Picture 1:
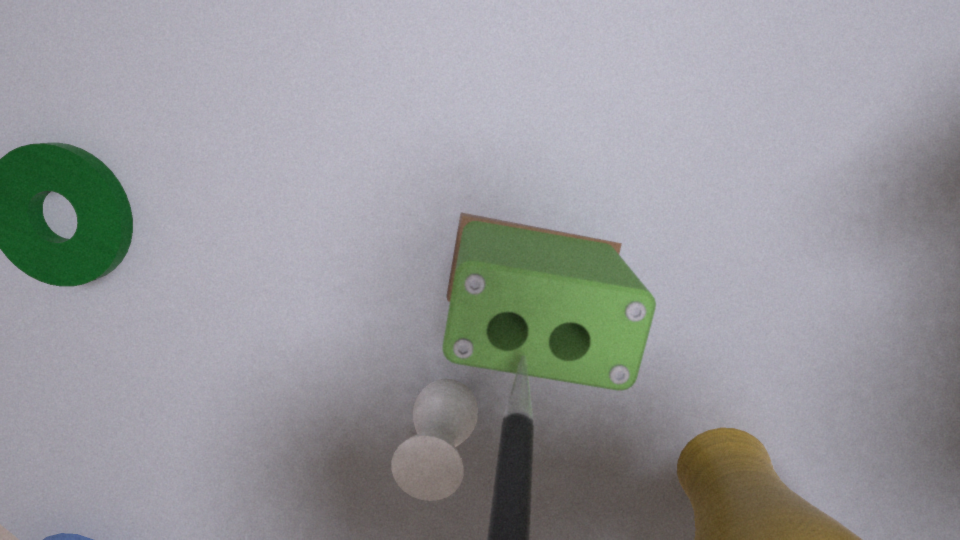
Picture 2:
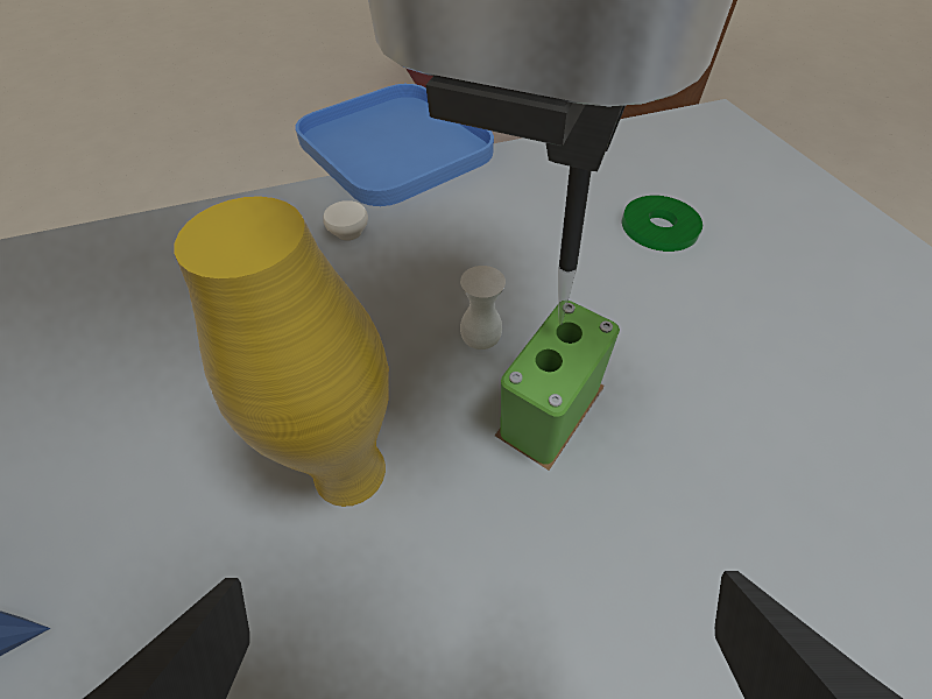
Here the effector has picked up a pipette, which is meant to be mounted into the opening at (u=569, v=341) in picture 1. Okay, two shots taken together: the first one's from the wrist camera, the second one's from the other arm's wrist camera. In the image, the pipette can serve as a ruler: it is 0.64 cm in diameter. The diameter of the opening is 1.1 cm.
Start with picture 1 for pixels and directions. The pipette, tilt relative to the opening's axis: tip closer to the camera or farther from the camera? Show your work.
Tip at (523, 357)
50 mm back along its center line: (512, 488)
If it were straight, that would be at (540, 475)
The difference has a component of 7.5 px farther from the camera
At about 5.08 px/mm, that's 7.5 / 5.08 = 1.5 mm
Its tail end leans asin(1.5 / 50) = 2° that way, so its tip points closer to the camera
Final answer: Closer

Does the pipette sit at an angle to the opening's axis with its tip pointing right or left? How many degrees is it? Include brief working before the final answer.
Tip at (523, 357)
50 mm back along its center line: (512, 488)
If it were straight, that would be at (540, 475)
The difference has a component of 29.9 px left
At about 5.79 px/mm, that's 29.9 / 5.79 = 5.2 mm
Its tail end leans asin(5.2 / 50) = 6° that way, so its tip points right
Final answer: Right, 6°

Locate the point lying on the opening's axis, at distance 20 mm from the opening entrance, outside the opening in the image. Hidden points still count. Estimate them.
(580, 374)

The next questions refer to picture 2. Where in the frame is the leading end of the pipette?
(560, 324)

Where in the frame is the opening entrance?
(548, 360)

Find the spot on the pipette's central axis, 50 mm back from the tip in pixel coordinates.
(573, 220)

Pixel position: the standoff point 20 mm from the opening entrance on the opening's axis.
(553, 332)

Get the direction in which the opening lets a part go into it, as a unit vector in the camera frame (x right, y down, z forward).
[0.06, 0.54, 0.84]

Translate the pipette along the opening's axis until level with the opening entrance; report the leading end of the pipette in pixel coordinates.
(558, 336)

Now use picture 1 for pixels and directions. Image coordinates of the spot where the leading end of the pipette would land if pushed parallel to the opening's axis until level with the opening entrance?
(521, 343)

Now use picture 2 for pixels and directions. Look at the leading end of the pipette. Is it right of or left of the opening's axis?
Right
